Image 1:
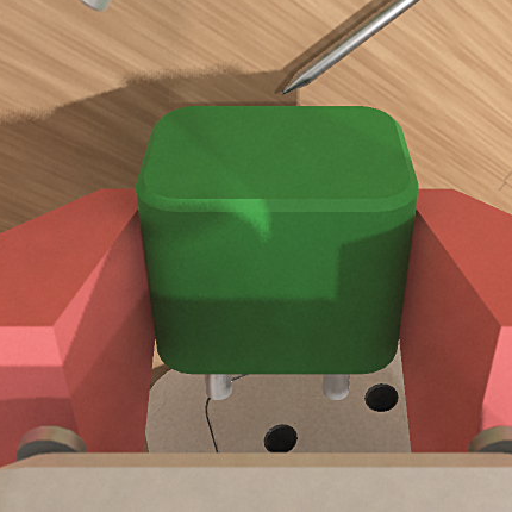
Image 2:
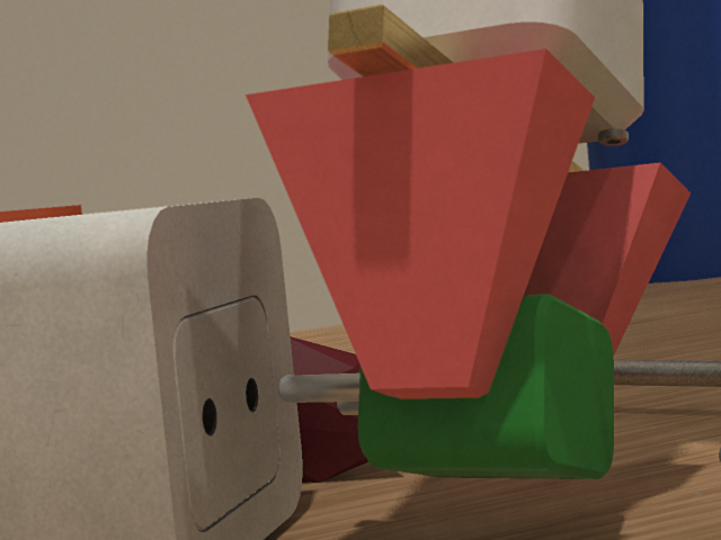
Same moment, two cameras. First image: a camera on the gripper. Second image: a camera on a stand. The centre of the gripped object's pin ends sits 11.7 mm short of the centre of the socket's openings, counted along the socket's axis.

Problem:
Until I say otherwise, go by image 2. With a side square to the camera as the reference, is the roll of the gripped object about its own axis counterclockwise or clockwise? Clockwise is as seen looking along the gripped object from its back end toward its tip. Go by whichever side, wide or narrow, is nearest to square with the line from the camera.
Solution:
Clockwise

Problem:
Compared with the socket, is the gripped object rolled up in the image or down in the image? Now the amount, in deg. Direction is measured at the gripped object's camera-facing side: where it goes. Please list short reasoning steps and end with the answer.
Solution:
Across its tip, its midline runs from (313, 408) to (314, 383)
Matched to the socket, that would run from (315, 408) to (312, 383)
So it's rolled about 18° up in the image
=> Up, 18 degrees

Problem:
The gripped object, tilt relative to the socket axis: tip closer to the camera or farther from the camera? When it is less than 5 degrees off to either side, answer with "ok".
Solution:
Farther

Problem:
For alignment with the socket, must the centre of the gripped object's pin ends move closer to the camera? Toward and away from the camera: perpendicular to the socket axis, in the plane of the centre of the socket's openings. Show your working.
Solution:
Image 2: tip at (313, 396), socket at (231, 405)
Image 1: tip at (277, 391), socket at (331, 418)
Let g be the gap along the axis, d the offset away from image 2's camera, and s the offset downward in image 2
s ≈ -0.9 mm
In image 2 it looks 13.6 mm out along the axis: 0.93 g + 0.37 d = 13.6
In image 1 it looks -7.4 mm across the axis (right is positive): -1.0 d + 0.02 s = -7.4
Solving: g = 11.7 mm, d = 7.4 mm
=> Yes

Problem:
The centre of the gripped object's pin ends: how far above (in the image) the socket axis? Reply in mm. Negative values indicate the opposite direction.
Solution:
0.9

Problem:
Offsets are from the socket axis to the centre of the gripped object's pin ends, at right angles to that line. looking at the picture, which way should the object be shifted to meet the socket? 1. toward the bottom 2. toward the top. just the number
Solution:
1
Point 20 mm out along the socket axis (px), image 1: (311, 342)
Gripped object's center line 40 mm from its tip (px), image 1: (277, 188)
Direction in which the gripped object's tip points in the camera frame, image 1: [0.00, 0.83, 0.56]
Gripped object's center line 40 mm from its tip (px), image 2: (542, 390)
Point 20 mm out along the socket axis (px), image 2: (349, 399)
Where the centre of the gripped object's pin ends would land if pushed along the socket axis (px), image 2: (248, 399)
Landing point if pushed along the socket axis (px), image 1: (290, 432)

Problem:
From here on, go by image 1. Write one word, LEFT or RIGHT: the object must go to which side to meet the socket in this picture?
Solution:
RIGHT
